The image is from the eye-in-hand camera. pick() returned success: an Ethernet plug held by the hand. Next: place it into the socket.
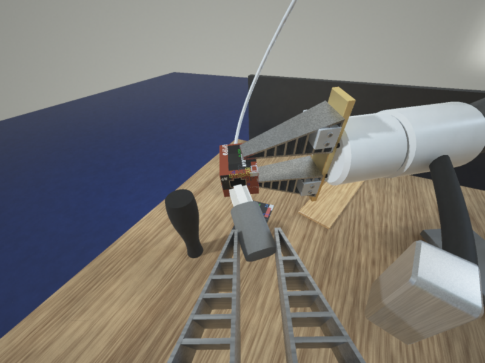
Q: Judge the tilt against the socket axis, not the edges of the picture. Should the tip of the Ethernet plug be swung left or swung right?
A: It should be swung right.
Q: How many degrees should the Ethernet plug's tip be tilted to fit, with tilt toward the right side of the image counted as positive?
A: 12°
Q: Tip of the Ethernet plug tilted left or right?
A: Left
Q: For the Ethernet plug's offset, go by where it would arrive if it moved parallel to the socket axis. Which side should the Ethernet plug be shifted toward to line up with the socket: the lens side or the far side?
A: the far side
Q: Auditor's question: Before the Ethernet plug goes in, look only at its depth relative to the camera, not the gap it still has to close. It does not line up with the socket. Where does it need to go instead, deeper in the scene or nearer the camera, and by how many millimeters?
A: Deeper in the scene, 13.3 mm
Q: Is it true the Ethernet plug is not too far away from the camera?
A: Yes
